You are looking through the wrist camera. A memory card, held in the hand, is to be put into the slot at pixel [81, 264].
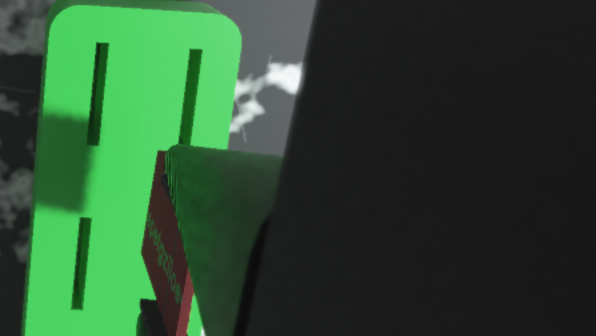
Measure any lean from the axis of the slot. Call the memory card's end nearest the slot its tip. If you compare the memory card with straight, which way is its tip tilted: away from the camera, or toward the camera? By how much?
Away from the camera, 2 degrees

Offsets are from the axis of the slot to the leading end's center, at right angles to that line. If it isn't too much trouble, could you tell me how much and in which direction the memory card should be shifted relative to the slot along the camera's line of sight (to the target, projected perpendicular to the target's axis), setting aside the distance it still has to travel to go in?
18 mm away from the camera

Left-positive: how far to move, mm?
20 mm

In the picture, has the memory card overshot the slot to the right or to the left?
It has overshot to the right.

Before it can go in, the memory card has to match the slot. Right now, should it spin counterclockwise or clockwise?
counterclockwise

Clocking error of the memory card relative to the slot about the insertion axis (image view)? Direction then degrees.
CW 3 deg
